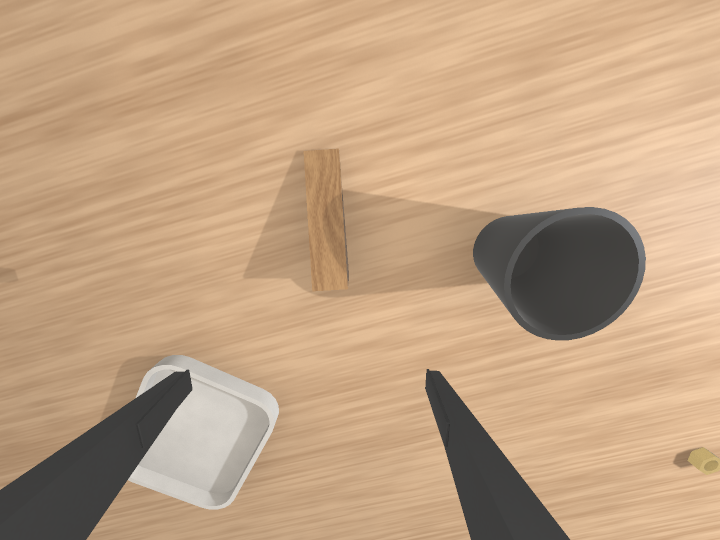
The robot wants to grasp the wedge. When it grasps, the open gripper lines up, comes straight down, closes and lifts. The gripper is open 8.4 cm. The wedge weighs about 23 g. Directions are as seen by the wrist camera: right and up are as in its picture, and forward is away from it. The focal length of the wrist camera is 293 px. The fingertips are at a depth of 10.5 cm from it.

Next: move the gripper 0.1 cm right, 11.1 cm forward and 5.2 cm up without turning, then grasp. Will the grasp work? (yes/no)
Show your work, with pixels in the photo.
Open fingertips: (279, 252) and (393, 252)
Their height above the table: 0.9 cm
Way in: clear.
The fingers overlap it by 1.7 cm from their tips.
Width at the pads: 2.5 cm
Once gripped, the pads press on it about 5° from head-on.
Weight: about 23 g
Center of mass: (328, 236), 1.2 cm horizontally from the middle of where it's gripped
The pads can hold that.
Answer: yes

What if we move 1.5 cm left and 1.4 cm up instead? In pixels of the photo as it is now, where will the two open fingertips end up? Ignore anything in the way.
(148, 339) and (383, 338)

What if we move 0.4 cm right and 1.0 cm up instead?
(201, 350) and (435, 350)

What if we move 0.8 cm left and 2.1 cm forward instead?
(200, 361) and (396, 360)

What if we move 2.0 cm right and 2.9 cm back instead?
(203, 421) and (528, 420)

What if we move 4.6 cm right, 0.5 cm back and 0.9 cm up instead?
(316, 358) and (561, 358)

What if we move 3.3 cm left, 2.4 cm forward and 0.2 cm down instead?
(147, 363) and (338, 363)
